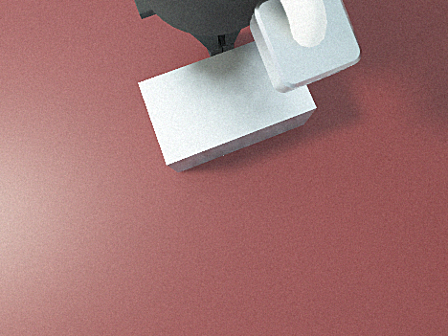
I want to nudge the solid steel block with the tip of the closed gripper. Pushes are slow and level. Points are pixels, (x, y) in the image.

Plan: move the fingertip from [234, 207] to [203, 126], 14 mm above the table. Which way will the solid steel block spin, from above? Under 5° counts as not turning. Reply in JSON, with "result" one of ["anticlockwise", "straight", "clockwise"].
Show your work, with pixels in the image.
In the image, it goes mostly up.
The center of mass is at [227, 105].
The push's line passes left of the center of mass.
Pushing up, left of the center of mass, turns it clockwise.
Answer: {"result": "clockwise"}
